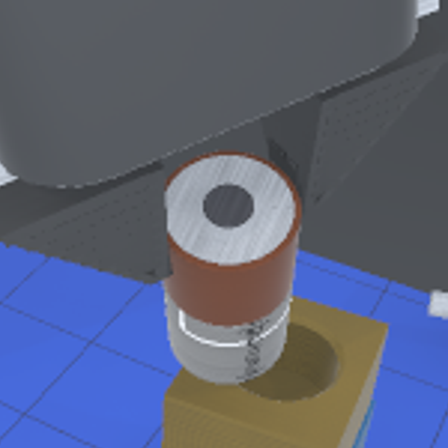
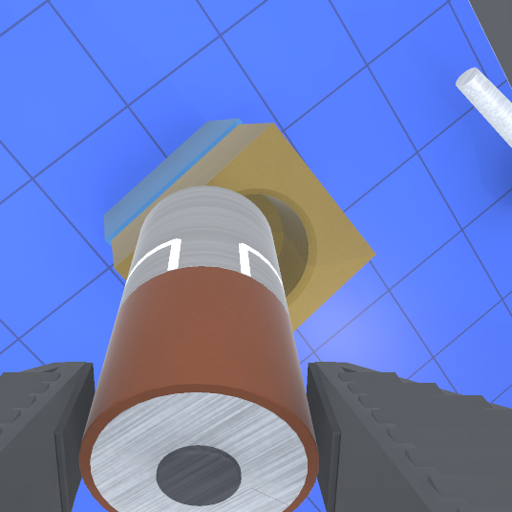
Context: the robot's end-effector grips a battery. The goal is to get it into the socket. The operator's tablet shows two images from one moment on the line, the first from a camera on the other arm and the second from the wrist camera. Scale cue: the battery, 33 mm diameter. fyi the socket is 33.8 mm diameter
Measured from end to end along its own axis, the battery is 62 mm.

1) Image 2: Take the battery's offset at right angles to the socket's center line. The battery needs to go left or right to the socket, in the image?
Right
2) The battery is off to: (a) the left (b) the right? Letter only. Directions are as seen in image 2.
a
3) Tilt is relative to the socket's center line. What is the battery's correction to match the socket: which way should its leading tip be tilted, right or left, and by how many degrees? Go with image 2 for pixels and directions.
Left, 12.4 degrees
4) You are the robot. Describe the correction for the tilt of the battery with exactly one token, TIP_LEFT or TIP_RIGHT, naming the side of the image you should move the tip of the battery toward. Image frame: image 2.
TIP_LEFT
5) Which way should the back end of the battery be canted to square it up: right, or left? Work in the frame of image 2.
It should be canted right.
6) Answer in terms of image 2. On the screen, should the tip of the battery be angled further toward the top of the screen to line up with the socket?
No
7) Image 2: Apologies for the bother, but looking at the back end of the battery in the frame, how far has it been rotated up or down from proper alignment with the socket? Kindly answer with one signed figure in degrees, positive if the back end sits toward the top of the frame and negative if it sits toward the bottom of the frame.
-17.0°
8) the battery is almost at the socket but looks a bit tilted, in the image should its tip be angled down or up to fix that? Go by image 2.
its tip should be angled down.
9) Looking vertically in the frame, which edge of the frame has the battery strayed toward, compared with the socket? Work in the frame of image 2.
The top edge
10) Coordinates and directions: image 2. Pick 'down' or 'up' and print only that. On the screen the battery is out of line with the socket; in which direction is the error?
up
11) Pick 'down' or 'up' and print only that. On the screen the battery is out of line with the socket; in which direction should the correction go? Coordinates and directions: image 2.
down
